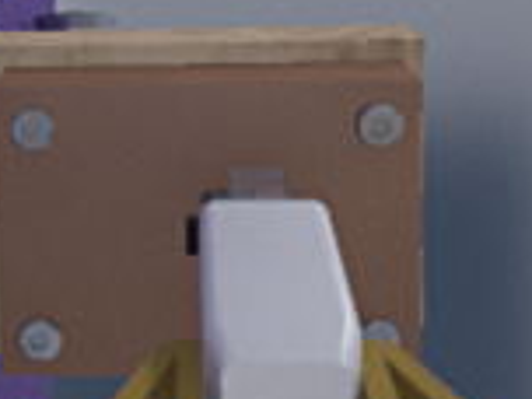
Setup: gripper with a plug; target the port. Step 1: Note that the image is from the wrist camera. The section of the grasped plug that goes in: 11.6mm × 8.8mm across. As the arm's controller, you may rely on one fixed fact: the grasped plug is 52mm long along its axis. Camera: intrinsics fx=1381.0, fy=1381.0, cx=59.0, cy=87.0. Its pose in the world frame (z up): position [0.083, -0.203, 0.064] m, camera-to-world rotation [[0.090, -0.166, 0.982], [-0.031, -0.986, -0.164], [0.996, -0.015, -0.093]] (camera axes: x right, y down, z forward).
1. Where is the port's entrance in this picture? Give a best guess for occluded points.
[229, 234]
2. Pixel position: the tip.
[256, 210]
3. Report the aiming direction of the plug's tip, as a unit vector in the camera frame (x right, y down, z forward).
[0.08, -0.27, 0.96]
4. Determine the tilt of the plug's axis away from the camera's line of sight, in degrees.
21
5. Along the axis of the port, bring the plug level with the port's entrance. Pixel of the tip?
[254, 204]
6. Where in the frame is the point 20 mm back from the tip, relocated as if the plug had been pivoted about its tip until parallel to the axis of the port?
[265, 256]
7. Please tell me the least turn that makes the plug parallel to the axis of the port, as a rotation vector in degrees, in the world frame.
[0, 0, -6]
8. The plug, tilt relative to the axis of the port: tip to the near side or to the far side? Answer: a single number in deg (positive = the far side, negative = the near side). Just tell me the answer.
-6
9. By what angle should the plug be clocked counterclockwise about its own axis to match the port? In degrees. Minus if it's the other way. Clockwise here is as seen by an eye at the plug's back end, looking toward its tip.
0
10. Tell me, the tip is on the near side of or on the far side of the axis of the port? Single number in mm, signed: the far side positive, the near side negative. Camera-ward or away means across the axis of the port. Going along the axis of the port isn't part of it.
-3
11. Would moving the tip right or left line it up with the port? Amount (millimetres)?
4 mm left
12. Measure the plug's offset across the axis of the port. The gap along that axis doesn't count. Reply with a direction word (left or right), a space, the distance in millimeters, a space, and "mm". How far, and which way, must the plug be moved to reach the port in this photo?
left 4 mm
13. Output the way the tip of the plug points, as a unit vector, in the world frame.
[0.99, 0.11, 0.00]
